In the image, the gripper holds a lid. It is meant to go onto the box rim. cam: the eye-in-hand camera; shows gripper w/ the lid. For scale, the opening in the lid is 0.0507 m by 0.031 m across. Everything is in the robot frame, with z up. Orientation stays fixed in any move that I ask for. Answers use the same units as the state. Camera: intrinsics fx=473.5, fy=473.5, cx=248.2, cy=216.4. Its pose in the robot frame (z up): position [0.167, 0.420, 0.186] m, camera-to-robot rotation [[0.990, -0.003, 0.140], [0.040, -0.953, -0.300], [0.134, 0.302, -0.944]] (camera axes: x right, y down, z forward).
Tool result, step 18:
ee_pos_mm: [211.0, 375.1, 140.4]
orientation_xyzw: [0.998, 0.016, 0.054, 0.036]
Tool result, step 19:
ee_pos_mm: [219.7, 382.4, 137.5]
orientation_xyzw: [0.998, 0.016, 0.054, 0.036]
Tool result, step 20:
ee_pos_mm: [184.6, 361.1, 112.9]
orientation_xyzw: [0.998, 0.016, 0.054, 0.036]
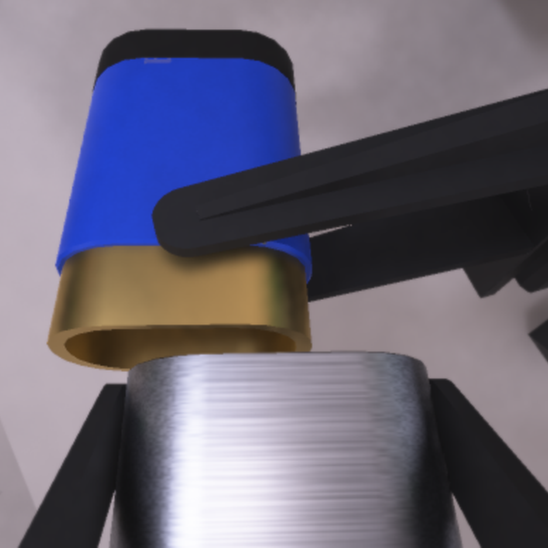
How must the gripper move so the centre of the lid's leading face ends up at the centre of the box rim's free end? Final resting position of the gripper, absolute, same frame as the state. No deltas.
[167.2, 363.5, 107.1]

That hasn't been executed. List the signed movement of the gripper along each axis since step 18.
[-26.4, -14.0, -27.5]
